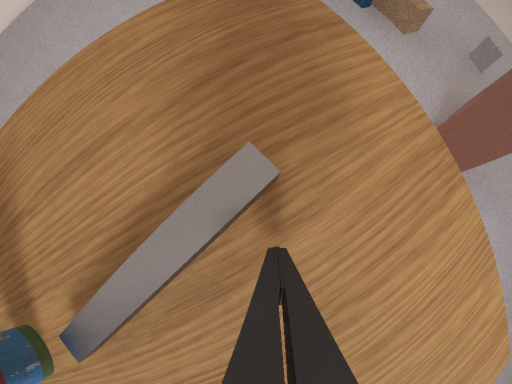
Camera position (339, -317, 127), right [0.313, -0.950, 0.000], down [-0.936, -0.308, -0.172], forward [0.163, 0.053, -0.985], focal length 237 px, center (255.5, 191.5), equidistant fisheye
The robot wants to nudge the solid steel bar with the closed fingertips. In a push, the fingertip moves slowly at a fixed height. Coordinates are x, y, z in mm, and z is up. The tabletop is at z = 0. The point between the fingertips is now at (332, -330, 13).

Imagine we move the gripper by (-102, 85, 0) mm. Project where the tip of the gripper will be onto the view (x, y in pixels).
(91, 352)

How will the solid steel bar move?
It slides along with almost no turn.

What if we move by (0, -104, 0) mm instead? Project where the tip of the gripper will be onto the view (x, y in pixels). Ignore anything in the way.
(435, 295)

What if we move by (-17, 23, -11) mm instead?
(222, 268)

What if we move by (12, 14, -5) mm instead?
(257, 222)

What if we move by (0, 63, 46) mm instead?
(106, 201)
